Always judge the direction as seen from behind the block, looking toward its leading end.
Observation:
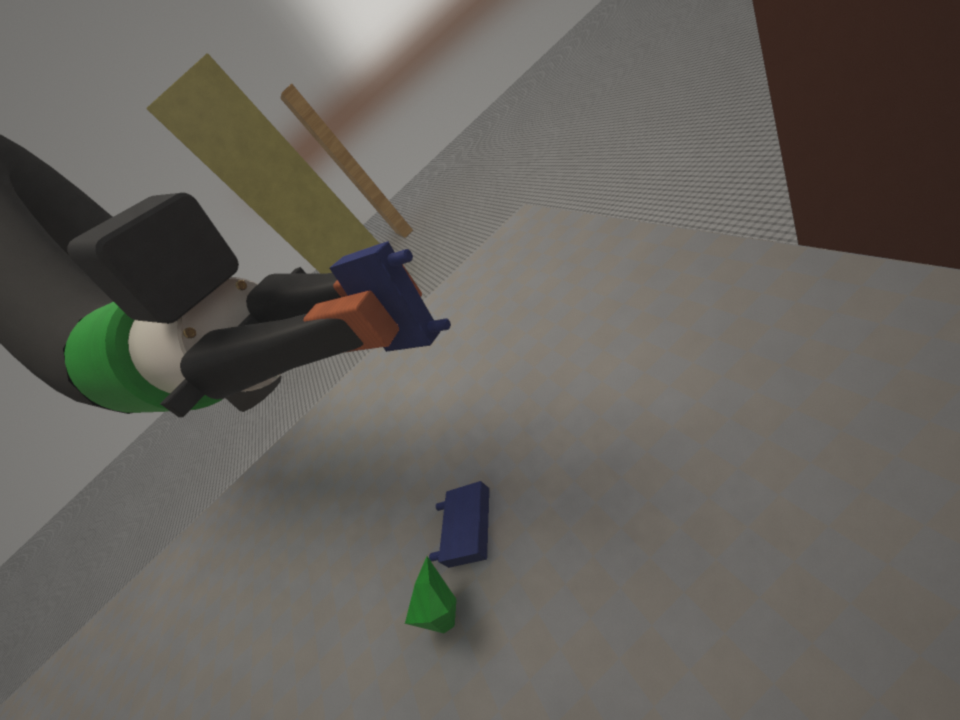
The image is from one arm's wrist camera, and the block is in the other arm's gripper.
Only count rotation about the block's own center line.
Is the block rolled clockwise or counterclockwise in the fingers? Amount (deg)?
6° counterclockwise
